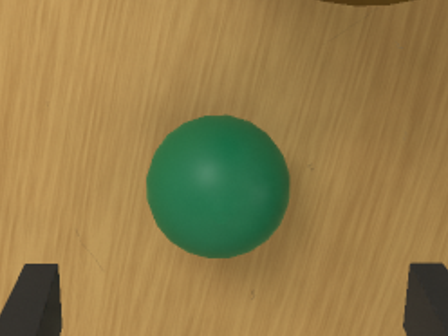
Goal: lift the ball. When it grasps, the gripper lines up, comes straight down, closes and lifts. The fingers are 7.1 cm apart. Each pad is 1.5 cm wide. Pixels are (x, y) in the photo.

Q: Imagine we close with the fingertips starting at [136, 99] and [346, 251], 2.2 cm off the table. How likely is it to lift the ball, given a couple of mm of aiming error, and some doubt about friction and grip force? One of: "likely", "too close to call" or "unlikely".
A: likely
